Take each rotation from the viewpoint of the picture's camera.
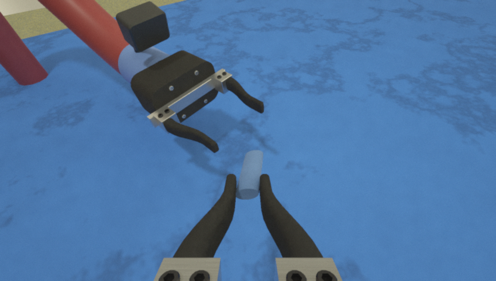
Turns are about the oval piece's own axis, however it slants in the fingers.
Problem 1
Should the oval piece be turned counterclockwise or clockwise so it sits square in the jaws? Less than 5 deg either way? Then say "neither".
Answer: clockwise
